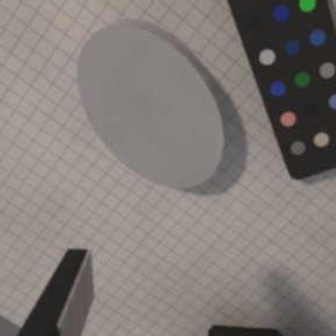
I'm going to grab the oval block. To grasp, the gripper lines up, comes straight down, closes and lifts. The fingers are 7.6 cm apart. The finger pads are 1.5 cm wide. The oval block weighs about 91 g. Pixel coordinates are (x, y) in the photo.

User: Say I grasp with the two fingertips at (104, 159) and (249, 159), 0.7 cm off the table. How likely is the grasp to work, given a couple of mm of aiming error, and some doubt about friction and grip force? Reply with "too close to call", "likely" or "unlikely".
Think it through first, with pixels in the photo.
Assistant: Way in: clear.
The fingers overlap it by 2.0 cm from their tips.
They meet a corner or a slope.
That's too steep for friction to hold.
Answer: unlikely
